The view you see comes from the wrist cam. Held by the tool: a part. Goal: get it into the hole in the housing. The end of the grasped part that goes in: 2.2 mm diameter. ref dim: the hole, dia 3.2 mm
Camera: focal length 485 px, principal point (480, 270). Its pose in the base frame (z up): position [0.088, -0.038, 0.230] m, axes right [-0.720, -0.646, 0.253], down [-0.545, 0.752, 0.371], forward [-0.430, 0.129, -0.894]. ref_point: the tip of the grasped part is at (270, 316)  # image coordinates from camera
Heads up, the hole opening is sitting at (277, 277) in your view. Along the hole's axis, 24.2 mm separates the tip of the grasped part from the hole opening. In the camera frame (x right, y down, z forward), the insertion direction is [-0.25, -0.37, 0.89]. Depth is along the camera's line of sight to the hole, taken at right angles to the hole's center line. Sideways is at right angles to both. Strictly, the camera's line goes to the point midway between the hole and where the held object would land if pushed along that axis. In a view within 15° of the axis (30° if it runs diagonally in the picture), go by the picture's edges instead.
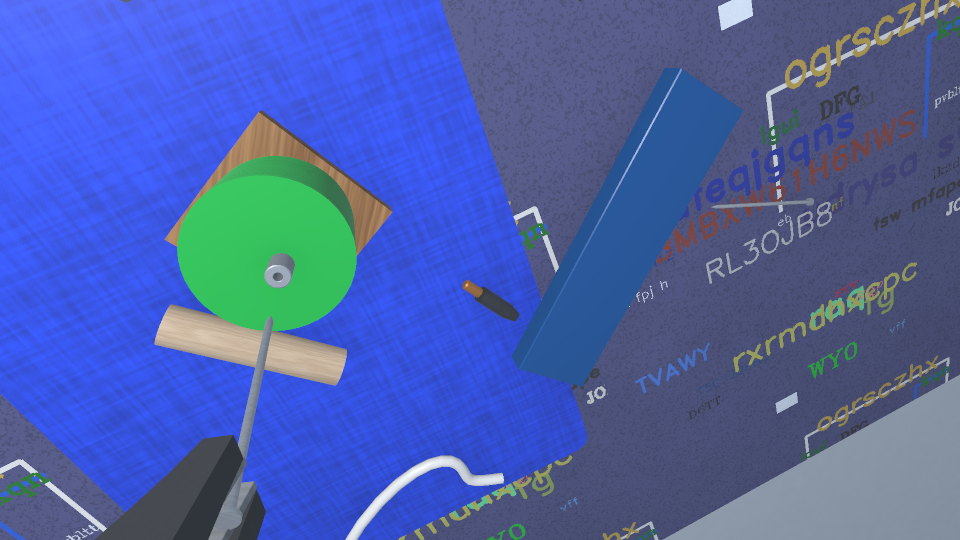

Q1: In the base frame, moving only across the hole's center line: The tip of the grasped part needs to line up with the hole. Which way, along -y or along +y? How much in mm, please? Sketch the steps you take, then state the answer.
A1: Move right ≈ -1.3 mm, along [-0.94, -0.33, 0.00]
Move to the far side ≈ -2.6 mm, along [-0.33, 0.94, 0.00]
y: -1.3 × -0.33 + -2.6 × 0.94 = -2.0 mm
=> 2.0 mm -y

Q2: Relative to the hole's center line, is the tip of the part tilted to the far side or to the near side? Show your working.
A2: Tip at (270, 316)
50 mm back along its center line: (244, 437)
If it were straight, that would be at (239, 423)
The difference has a component of 13.9 px to the far side
At about 3.9 px/mm, that's 13.9 / 3.9 = 3.6 mm
Its back end leans asin(3.6 / 50) = 4° that way, so its tip points to the near side
=> Near side

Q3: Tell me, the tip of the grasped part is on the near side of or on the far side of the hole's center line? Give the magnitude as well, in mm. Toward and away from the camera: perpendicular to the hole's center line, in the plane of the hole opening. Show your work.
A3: Tip at (270, 316), hole at (277, 277)
Gap along the axis ≈ 24.2 mm
Pushed straight in, it lands at (280, 284)
Its miss has a component of 6.9 px to the far side
Scale that way ≈ 2.65 px/mm
Offset = 6.9 / 2.65 = 2.6 mm
=> 2.6 mm to the far side

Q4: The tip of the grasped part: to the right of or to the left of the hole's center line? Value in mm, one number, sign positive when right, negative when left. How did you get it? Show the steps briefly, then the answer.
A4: Tip at (270, 316), hole at (277, 277)
Gap along the axis ≈ 24.2 mm
Pushed straight in, it lands at (280, 284)
Its miss has a component of 4.1 px right
Scale that way ≈ 3.08 px/mm
Offset = 4.1 / 3.08 = 1.3 mm
=> 1.3

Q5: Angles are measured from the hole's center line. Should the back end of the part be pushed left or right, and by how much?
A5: Left, 2°

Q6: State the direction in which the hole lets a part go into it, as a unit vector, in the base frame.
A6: [0.00, 0.00, -1.00]

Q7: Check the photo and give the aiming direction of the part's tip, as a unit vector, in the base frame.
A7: [0.06, -0.06, -1.00]

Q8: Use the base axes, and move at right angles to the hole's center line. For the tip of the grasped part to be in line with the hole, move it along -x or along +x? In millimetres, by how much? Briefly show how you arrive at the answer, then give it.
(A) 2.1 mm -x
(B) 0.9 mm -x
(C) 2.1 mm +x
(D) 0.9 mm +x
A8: Move right ≈ -1.3 mm, along [-0.94, -0.33, 0.00]
Move to the far side ≈ -2.6 mm, along [-0.33, 0.94, 0.00]
x: -1.3 × -0.94 + -2.6 × -0.33 = 2.1 mm
=> C
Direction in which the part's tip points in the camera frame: [-0.26, -0.44, 0.86]
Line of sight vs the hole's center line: 23 deg
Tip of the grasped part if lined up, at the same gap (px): (268, 307)
